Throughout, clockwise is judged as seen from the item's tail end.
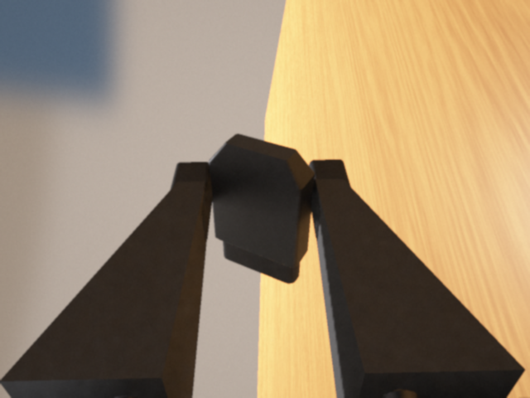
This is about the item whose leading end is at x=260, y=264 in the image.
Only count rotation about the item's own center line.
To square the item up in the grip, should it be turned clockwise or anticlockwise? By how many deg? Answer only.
Anticlockwise, 30 degrees
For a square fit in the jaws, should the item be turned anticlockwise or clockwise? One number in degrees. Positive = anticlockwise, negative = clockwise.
30
